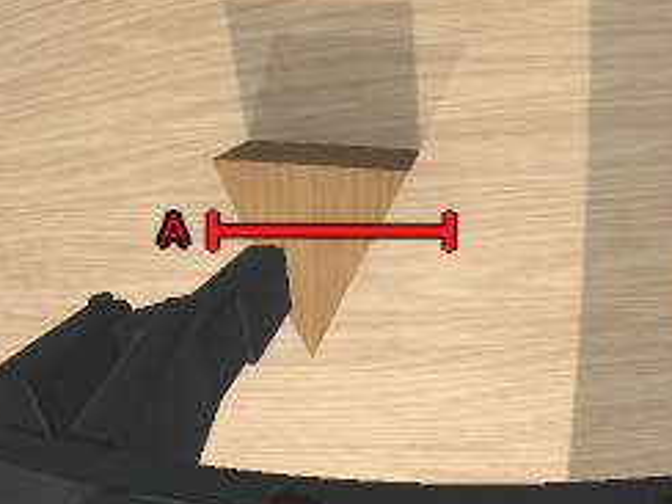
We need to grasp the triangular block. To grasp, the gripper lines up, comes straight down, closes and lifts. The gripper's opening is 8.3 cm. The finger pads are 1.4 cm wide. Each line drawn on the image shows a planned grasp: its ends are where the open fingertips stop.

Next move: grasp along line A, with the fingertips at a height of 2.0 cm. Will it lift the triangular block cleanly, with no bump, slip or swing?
Yes
